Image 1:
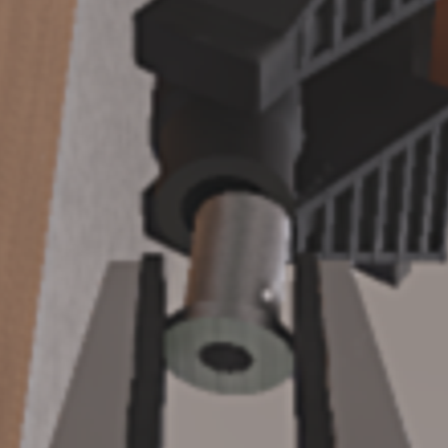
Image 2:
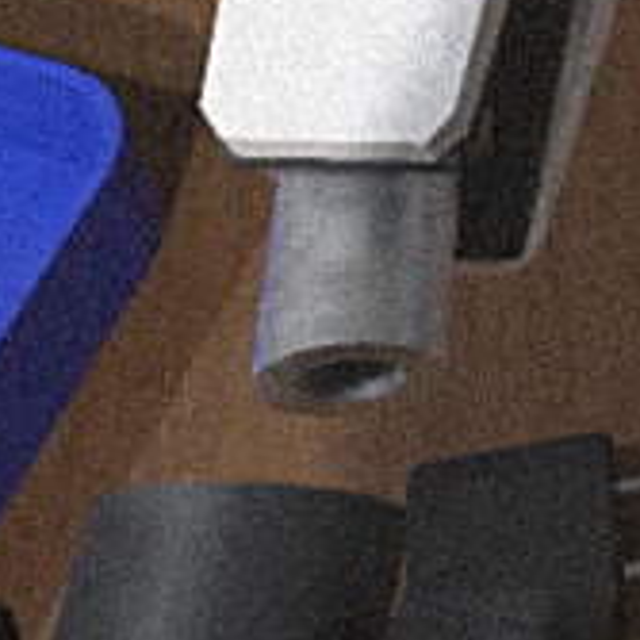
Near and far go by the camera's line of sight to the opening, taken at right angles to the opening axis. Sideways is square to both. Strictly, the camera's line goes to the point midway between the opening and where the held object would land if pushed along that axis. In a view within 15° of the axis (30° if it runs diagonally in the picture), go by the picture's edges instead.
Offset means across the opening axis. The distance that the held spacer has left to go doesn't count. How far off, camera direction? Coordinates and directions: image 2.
3.1 mm too close to the camera.

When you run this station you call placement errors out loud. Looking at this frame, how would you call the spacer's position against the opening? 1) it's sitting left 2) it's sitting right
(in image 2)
2

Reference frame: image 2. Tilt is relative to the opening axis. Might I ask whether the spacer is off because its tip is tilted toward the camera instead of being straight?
Yes

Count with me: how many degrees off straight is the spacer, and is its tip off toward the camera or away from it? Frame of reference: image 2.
9 degrees, toward the camera.

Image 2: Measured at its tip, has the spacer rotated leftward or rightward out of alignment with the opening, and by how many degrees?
Rightward, 7°

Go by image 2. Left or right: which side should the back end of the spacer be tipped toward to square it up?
Right
